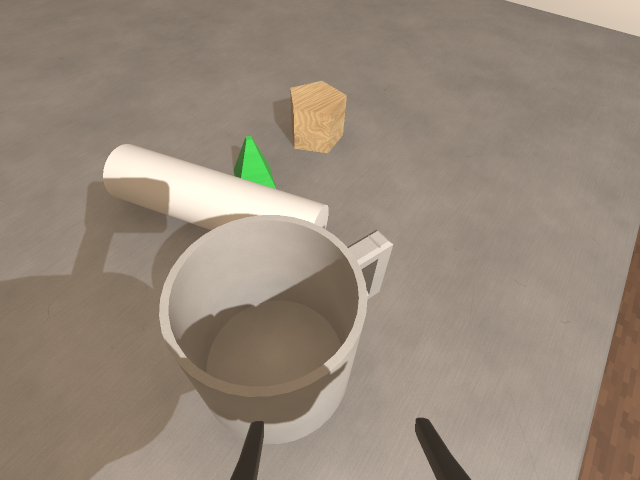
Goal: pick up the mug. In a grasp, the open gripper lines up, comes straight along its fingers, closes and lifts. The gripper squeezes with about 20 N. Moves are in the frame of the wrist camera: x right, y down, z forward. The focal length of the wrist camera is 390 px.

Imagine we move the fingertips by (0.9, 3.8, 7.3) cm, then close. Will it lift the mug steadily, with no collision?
No.
